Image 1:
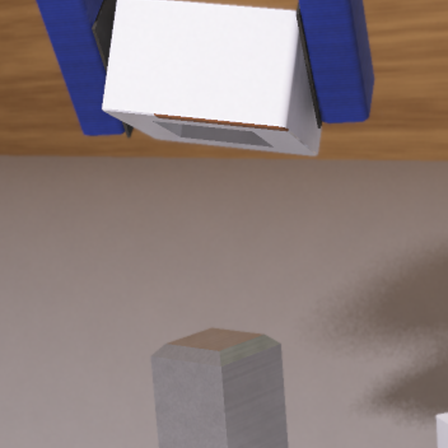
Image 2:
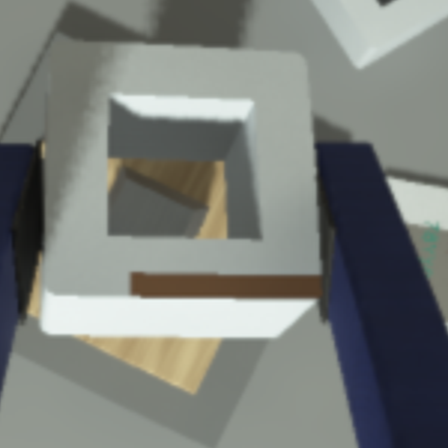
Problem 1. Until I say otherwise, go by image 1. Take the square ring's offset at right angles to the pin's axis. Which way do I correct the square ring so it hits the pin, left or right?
left

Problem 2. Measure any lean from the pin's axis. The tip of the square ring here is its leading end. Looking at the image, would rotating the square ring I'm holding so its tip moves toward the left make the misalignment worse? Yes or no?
Yes

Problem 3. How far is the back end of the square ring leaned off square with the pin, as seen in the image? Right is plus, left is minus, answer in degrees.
12°

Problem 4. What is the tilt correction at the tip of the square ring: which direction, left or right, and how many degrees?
Right, 12°

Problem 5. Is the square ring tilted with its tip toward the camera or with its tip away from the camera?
It's tilted 12° with its tip toward the camera.

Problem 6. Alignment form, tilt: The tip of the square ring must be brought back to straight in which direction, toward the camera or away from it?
The tip must be brought back 12° away from the camera.

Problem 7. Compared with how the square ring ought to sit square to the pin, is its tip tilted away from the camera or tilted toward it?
Toward it

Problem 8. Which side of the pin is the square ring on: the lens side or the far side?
the lens side

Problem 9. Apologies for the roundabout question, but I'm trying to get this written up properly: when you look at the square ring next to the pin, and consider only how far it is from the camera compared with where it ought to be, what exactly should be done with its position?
Move it farther from the camera
